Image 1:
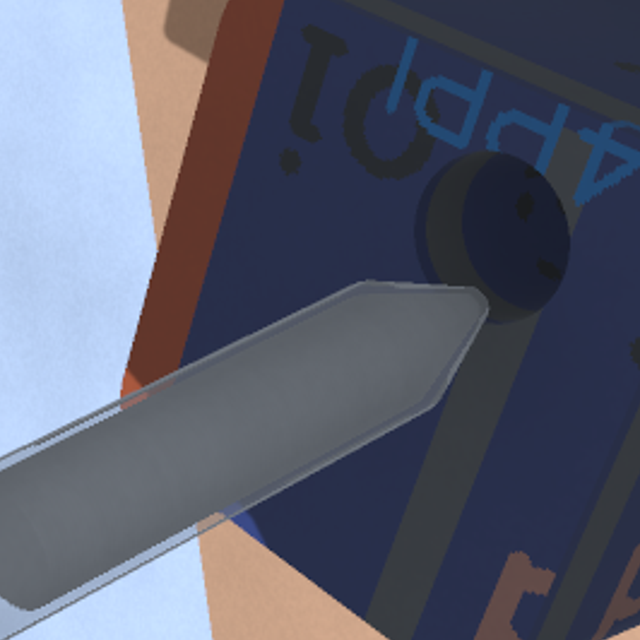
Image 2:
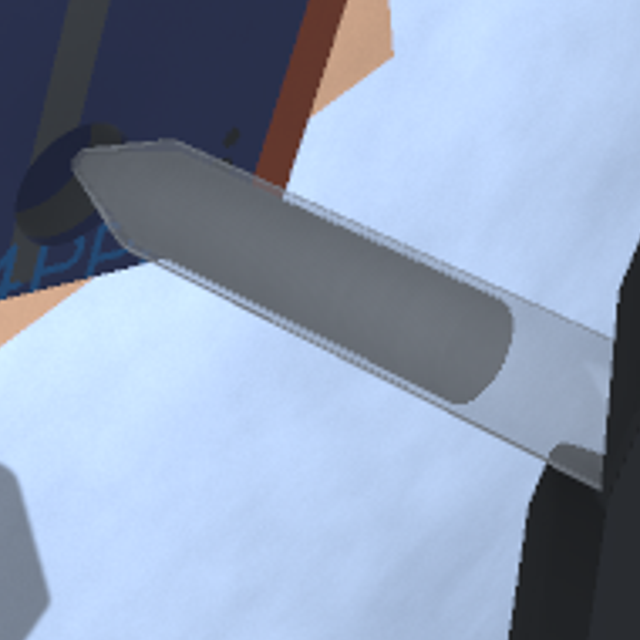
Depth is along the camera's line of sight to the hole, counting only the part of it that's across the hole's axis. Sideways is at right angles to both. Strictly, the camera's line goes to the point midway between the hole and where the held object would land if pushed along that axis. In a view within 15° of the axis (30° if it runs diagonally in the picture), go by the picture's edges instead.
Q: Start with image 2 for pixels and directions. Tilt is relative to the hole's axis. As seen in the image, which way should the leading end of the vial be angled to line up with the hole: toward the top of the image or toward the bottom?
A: top

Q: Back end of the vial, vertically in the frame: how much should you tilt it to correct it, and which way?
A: 9°, down

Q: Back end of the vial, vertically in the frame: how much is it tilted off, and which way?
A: 9°, up

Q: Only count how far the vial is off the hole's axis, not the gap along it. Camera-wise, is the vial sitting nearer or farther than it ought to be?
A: nearer

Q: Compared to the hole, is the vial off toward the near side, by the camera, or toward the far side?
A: Toward the near side, 4.4 mm.

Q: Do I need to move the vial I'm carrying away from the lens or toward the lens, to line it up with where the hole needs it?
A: I need to move it away from the lens.

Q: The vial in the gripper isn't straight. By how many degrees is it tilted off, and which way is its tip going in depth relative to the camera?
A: 8°, tip away from the camera

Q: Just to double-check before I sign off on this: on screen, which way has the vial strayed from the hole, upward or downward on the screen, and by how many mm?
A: Upward, 2.2 mm
